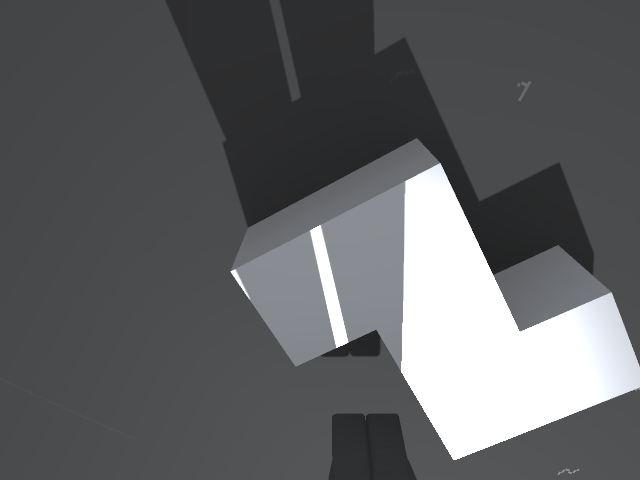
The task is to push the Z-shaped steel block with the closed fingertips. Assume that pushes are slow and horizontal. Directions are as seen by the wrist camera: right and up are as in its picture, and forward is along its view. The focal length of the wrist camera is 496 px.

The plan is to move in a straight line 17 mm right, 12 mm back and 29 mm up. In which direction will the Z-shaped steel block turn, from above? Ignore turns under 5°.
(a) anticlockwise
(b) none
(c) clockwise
a
